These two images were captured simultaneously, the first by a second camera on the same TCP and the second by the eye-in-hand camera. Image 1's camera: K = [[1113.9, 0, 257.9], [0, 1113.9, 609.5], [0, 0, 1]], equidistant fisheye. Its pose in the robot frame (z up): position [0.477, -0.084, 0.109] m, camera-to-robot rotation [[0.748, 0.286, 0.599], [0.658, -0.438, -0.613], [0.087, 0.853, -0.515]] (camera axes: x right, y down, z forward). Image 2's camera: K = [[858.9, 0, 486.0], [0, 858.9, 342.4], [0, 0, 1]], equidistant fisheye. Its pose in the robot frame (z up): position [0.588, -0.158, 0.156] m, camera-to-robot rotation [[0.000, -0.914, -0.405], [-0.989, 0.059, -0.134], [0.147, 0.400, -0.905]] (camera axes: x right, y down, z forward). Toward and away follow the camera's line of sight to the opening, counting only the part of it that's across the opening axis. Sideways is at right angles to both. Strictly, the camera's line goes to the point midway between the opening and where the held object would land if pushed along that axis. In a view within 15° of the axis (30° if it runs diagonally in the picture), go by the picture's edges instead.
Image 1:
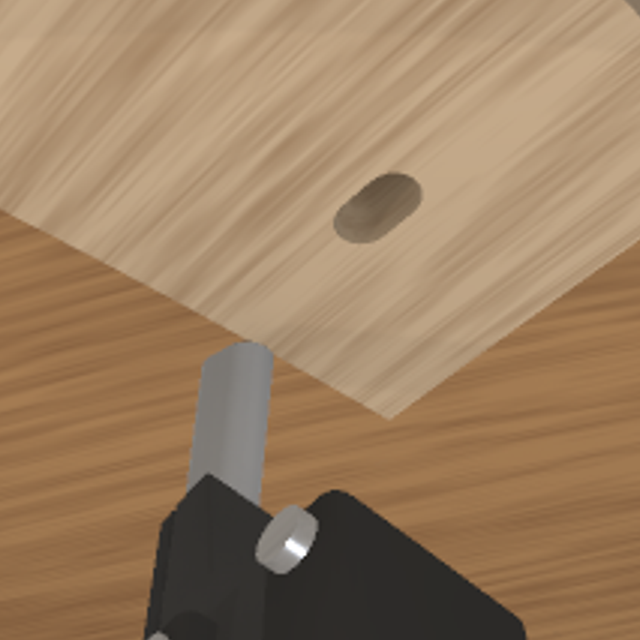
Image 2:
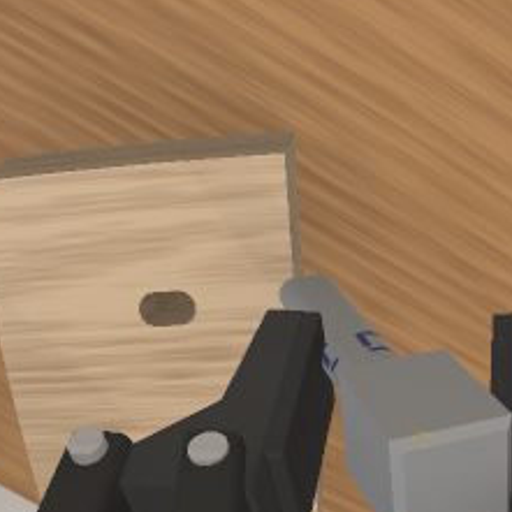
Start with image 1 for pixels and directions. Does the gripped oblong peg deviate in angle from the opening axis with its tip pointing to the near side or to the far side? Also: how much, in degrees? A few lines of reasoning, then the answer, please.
Tip at (237,359)
10 mm back along its center line: (228,439)
If it were straight, that would be at (245,427)
The difference has a component of 11.4 px to the far side
At about 6.11 px/mm, that's 11.4 / 6.11 = 1.9 mm
Its tail end leans asin(1.9 / 10) = 11° that way, so its tip points to the near side
Final answer: Near side, 11°
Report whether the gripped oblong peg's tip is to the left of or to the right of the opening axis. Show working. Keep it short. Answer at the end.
Tip at (237,359), opening at (377,209)
Gap along the axis ≈ 1.4 mm
Pushed straight in, it lands at (236,350)
Its miss has a component of 163.0 px left
Scale that way ≈ 9.49 px/mm
Offset = 163.0 / 9.49 = 17.2 mm
Final answer: Left
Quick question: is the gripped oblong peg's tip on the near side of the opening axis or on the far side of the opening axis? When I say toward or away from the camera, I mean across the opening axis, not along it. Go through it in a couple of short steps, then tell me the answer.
Image 1: tip at (237,359), opening at (377,209)
Image 2: tip at (306,291), opening at (167,309)
Let g be the gap along the axis, d the offset away from image 1's camera, and s the offset to the right in image 1
s ≈ -17.2 mm
In image 1 it looks 12.3 mm out along the axis: 0.64 g + 0.76 d + 0.09 s = 12.3
In image 2 it looks -13.3 mm out along the axis: 0.41 g - 0.91 d - 0.09 s = -13.3
Solving: g = 1.5 mm, d = 17.0 mm
Final answer: Far side
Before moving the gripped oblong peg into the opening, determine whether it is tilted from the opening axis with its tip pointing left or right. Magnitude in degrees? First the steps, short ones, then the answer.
Tip at (237,359)
10 mm back along its center line: (228,439)
If it were straight, that would be at (245,427)
The difference has a component of 19.2 px left
At about 9.41 px/mm, that's 19.2 / 9.41 = 2.0 mm
Its tail end leans asin(2.0 / 10) = 12° that way, so its tip points right
Final answer: Right, 12°
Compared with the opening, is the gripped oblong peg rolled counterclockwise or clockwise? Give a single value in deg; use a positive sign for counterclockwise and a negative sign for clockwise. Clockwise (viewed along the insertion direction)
0
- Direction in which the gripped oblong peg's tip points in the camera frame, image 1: [0.09, -0.94, 0.32]
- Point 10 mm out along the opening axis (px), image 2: (155,332)
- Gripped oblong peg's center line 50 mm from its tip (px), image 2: (408,426)
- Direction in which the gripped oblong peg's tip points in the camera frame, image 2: [-0.41, -0.36, 0.84]
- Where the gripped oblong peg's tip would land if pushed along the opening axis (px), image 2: (306,288)
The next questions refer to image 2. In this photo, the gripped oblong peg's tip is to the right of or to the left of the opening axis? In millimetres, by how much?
Right, 21.1 mm
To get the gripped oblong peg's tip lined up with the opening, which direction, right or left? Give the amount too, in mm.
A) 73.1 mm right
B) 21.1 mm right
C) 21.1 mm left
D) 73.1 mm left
C
